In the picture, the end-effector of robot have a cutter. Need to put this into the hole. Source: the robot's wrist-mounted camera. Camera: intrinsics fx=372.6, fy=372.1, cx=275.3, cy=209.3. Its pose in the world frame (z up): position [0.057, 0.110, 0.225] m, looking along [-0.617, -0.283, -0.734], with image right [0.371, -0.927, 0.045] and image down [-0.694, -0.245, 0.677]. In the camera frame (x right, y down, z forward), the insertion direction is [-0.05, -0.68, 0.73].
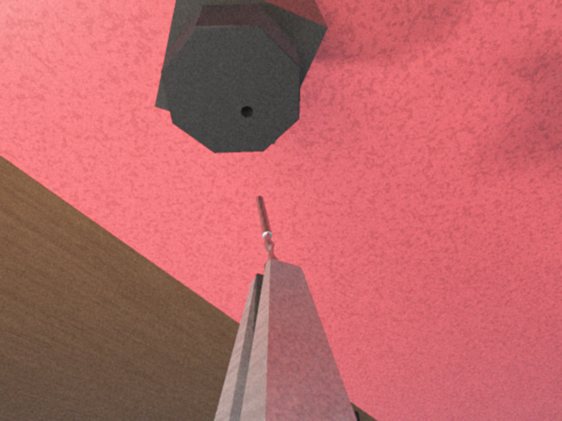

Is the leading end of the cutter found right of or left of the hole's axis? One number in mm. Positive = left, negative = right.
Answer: -4.1
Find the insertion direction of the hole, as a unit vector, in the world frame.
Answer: [0.00, 0.00, -1.00]
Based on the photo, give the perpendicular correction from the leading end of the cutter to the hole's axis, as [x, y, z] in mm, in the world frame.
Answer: [31.5, 15.7, 0.0]
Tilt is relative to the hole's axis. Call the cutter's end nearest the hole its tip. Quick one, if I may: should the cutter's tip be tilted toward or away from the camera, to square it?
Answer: Toward
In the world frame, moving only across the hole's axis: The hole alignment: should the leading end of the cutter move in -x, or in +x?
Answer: +x
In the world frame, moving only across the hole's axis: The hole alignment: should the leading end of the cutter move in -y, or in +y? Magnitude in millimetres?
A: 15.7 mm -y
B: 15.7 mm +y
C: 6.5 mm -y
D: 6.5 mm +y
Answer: B
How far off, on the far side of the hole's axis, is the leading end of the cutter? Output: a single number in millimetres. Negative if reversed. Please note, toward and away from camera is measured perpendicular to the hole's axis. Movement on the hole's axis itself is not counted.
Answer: 35.0
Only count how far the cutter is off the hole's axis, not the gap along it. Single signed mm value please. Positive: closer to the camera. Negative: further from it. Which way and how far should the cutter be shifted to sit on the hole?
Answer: 35.0
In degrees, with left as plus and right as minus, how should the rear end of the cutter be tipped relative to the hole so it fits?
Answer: +5°
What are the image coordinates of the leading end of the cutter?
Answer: (259, 198)
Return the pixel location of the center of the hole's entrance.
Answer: (247, 111)
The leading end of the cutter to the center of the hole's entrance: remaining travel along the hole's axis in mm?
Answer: 2.5 mm
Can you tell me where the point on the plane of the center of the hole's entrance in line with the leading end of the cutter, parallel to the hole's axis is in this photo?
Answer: (259, 194)
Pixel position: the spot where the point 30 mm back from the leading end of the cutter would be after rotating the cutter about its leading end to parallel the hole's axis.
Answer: (260, 259)
